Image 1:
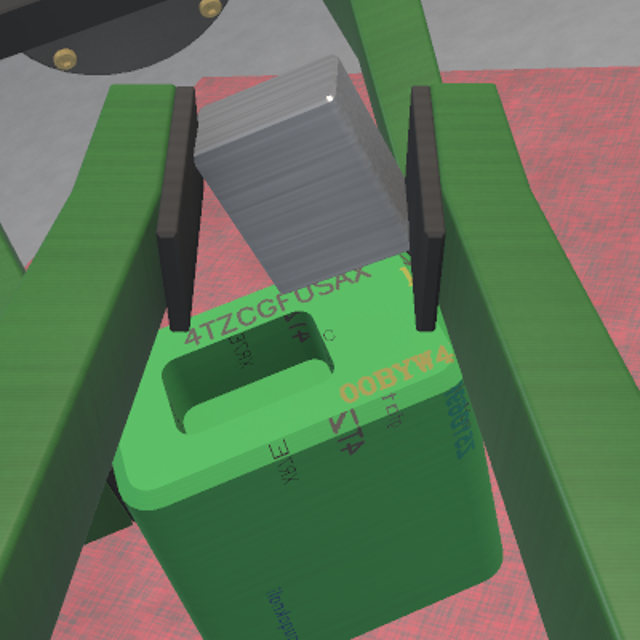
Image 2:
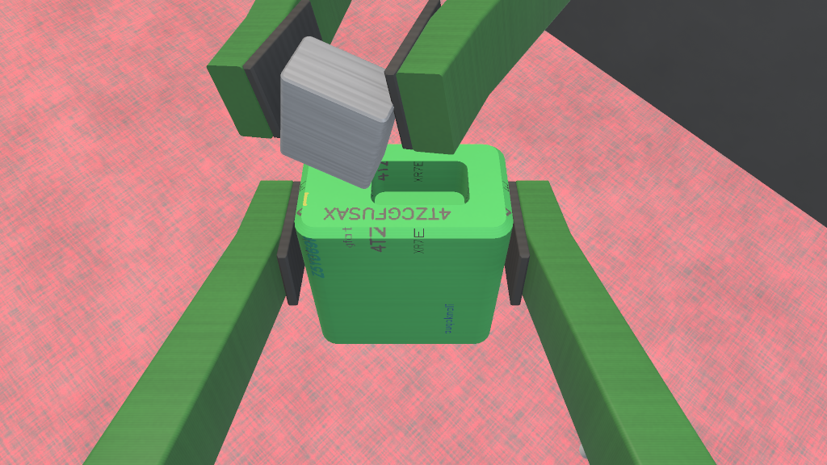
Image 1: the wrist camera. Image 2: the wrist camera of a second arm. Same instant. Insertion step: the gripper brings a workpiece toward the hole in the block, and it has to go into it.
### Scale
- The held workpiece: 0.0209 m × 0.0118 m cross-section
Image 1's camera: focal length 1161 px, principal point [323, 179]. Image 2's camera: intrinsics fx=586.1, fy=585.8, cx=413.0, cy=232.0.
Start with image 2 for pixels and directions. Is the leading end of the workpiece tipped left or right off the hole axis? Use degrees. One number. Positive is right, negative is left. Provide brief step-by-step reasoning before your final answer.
Leading end at [333, 152]
20 mm back along its center line: [342, 96]
If it were straight, that would be at [322, 78]
The difference has a component of 19.3 px right
At about 5.21 px/mm, that's 19.3 / 5.21 = 3.7 mm
Its back end leans asin(3.7 / 20) = 11° that way, so its leading end points left
Answer: -11
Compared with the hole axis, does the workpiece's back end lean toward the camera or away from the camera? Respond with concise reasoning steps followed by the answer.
If it were straight, the workpiece would be seen about 46° from end-on
It's seen about 33° from end-on
Its back end leans 46 - 33 = 13° toward the camera, so its leading end points away from the camera
Answer: toward
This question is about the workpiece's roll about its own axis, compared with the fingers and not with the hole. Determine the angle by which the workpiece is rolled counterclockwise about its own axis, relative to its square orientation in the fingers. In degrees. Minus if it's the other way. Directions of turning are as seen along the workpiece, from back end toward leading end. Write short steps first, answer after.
Across its leading end, its midline runs from [291, 134] to [375, 170]
Square in the fingers, that would run from [290, 135] to [375, 168]
So it's rolled about 3° clockwise
Answer: -3
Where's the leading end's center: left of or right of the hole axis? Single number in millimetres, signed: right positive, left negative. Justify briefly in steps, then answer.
Leading end at [333, 152], hole at [420, 182]
Gap along the axis ≈ 12.9 mm
Pushed straight in, it lands at [339, 190]
Its miss has a component of 81.1 px left
Scale that way ≈ 4.17 px/mm
Offset = 81.1 / 4.17 = 19.4 mm
Answer: -19.4
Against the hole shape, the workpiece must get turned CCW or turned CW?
CCW
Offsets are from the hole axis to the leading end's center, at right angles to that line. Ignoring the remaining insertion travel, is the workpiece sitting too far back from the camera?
No.
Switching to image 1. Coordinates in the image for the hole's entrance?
[246, 370]
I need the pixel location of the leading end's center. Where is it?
[349, 246]
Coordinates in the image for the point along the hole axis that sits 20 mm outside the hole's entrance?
[209, 276]
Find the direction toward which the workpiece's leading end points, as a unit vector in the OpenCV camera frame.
[0.44, 0.74, 0.50]
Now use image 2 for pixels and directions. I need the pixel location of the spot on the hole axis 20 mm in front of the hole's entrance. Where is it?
[420, 119]
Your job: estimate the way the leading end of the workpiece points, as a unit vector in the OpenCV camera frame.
[-0.20, 0.41, 0.89]
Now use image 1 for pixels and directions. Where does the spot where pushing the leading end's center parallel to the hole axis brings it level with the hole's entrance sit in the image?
[365, 307]
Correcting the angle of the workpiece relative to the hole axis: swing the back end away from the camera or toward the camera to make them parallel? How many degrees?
12 deg toward
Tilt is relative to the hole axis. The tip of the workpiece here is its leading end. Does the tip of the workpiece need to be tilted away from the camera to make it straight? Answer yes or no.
yes
